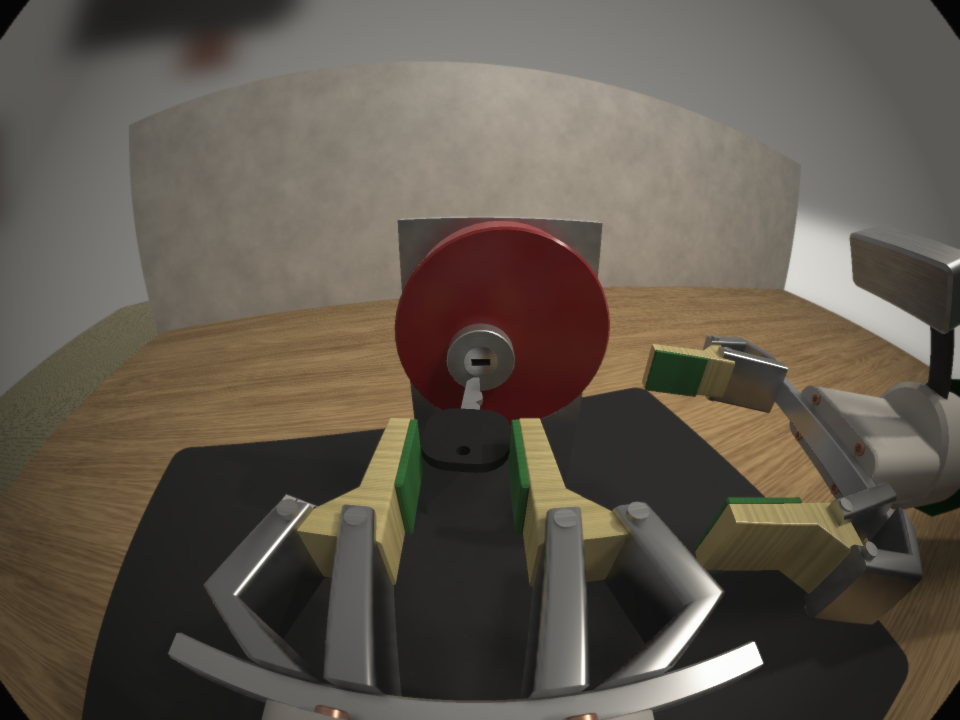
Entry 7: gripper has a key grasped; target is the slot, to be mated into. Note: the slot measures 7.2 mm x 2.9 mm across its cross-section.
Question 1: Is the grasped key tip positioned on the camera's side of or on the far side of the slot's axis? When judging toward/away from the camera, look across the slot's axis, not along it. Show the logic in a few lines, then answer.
Tip at (476, 380), slot at (480, 362)
Gap along the axis ≈ 1.7 mm
Pushed straight in, it lands at (476, 377)
Its miss has a component of 15.5 px away from the camera
Scale that way ≈ 2.34 px/mm
Offset = 15.5 / 2.34 = 6.6 mm
Answer: far side

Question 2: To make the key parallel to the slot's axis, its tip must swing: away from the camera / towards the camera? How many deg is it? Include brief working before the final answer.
If it were straight, the key would be seen about 30° from end-on
It's seen about 30° from end-on
Its rear end leans 30 - 30 = 0°
Answer: 0°

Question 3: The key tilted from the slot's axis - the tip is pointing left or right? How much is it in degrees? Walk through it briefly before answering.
Tip at (476, 380)
30 mm back along its center line: (468, 428)
If it were straight, that would be at (476, 428)
The difference has a component of 8.7 px left
At about 3.27 px/mm, that's 8.7 / 3.27 = 2.7 mm
Its rear end leans asin(2.7 / 30) = 5° that way, so its tip points right
Answer: right, 5°
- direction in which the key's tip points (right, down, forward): [0.08, -0.45, 0.89]
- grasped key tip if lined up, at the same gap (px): (480, 364)
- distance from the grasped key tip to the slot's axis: 6.9 mm
